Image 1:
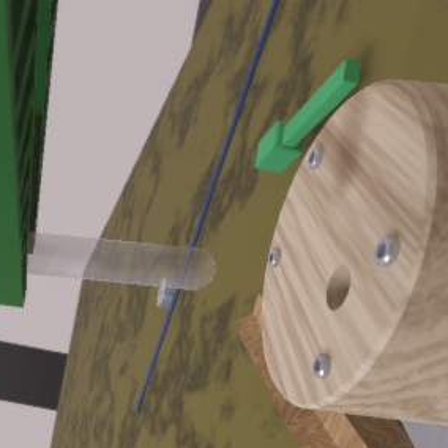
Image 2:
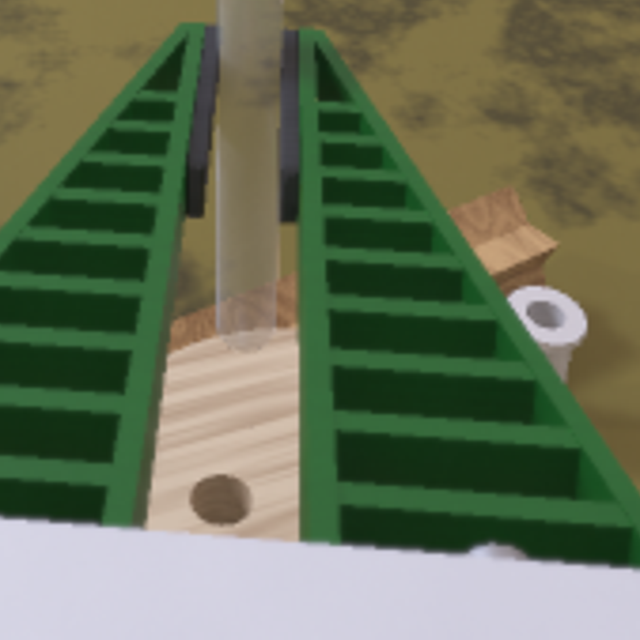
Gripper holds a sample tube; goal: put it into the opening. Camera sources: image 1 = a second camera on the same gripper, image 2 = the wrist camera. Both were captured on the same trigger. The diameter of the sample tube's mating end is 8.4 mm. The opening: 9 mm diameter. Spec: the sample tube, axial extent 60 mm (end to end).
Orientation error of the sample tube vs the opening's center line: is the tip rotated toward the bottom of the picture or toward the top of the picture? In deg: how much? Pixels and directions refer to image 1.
Up, 1°
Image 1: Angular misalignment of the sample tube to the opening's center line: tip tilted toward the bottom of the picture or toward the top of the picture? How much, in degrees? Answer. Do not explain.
Up, 1°
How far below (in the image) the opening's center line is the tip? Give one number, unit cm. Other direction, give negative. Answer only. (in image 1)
-0.05
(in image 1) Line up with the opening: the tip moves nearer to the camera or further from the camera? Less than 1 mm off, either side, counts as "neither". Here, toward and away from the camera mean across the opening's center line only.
Nearer
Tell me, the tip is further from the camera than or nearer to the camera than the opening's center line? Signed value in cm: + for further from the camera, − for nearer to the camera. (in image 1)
0.37
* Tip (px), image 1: [214, 271]
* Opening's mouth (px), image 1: [337, 287]
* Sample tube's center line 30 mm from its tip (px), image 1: [69, 256]
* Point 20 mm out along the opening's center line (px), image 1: [236, 276]
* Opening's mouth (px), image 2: [221, 499]
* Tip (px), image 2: [245, 345]
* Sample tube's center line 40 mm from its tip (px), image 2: [249, 84]
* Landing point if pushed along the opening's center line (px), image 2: [241, 486]
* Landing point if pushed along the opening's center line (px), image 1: [329, 284]
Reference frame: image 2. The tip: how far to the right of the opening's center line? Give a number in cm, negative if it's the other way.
0.27
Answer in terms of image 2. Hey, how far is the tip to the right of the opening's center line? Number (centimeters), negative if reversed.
0.27
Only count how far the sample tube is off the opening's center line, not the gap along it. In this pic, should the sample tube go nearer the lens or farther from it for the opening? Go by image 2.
Nearer
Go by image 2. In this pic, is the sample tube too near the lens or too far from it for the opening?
Too far
